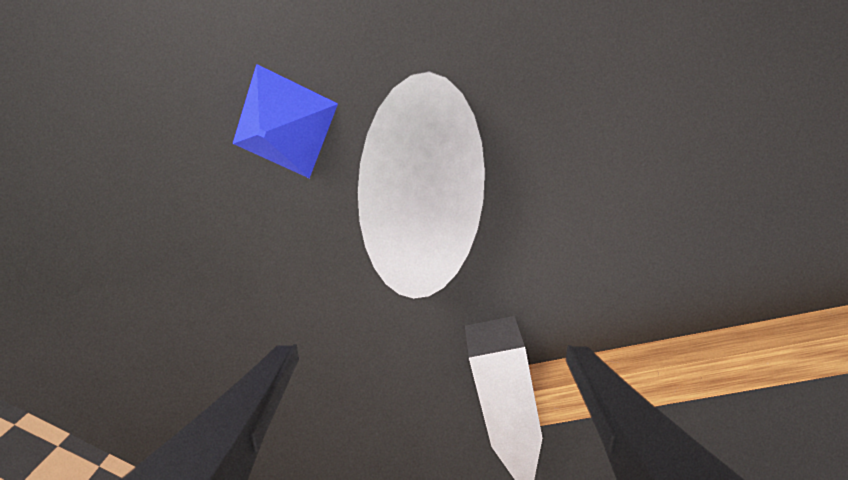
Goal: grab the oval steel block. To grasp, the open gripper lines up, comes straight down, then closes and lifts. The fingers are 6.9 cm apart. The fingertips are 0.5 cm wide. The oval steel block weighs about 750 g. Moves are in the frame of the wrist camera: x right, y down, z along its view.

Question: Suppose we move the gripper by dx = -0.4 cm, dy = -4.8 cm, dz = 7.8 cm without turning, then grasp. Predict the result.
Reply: It's held firmly, and lifts cleanly.

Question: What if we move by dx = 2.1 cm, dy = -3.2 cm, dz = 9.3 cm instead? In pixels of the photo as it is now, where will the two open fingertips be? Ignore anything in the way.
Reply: [400, 233] and [545, 233]

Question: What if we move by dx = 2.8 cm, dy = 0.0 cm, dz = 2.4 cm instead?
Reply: [410, 331] and [631, 332]

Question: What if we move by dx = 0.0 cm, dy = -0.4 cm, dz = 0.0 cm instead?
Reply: [298, 335] and [566, 336]

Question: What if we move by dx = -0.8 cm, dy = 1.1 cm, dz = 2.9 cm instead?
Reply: [299, 361] and [511, 362]

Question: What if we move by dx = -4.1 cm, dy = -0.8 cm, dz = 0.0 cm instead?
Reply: [142, 319] and [407, 320]

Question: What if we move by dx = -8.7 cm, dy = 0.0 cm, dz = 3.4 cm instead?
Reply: [70, 325] and [273, 325]

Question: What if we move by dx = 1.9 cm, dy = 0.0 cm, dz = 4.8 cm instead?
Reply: [387, 317] and [573, 317]

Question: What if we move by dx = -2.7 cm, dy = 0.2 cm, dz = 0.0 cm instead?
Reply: [195, 358] and [462, 360]
